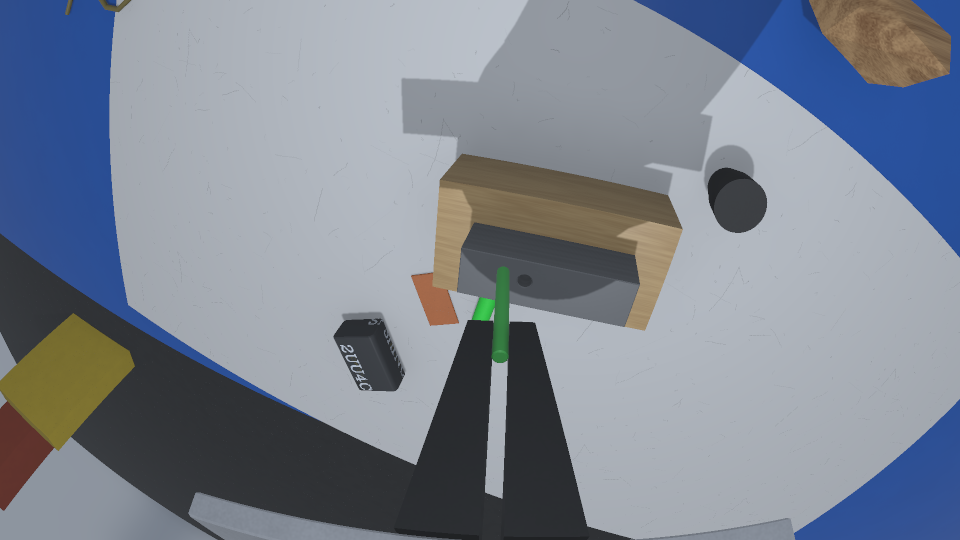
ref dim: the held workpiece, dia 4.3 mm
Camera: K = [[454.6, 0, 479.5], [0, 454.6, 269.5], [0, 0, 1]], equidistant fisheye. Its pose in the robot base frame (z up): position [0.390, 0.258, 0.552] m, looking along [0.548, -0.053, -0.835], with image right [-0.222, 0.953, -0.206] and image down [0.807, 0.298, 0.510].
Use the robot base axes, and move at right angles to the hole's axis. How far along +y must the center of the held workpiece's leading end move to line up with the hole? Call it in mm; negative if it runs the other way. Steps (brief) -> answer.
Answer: Move right ≈ 8.0 mm, along [-0.04, 1.00, 0.00]
Move farther from the camera ≈ 4.8 mm, along [1.00, 0.04, 0.00]
y: 8.0 × 1.0 + 4.8 × 0.04 = 8.2 mm
=> 8.2
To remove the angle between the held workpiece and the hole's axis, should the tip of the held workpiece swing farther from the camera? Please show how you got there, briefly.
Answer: If it were straight, the held workpiece would be seen about 33° from end-on
It's seen about 28° from end-on
Its rear end leans 33 - 28 = 5° closer to the camera, so its tip points farther from the camera
=> No
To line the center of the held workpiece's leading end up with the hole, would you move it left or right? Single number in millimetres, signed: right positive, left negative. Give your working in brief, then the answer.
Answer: Tip at (503, 271), hole at (524, 281)
Gap along the axis ≈ 5.1 mm
Pushed straight in, it lands at (505, 264)
Its miss has a component of 22.8 px left
Scale that way ≈ 2.84 px/mm
Offset = 22.8 / 2.84 = 8.0 mm
=> 8.0
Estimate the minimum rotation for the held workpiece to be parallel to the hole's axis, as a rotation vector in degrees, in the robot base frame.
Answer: [7, 5, 0]
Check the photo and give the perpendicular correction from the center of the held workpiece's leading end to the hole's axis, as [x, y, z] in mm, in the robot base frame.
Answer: [4.5, 8.2, 0.0]
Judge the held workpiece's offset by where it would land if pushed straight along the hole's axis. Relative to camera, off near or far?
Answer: Near
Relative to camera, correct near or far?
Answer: Far
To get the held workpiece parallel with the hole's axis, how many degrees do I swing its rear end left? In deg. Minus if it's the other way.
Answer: 8
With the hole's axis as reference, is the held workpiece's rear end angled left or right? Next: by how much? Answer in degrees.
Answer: 8 deg right
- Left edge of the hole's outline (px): (517, 279)
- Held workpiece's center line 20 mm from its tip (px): (502, 303)
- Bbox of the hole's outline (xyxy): [517, 275, 531, 287]
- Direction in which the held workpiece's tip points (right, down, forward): [0.06, -0.47, 0.88]
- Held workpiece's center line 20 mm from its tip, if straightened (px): (492, 305)
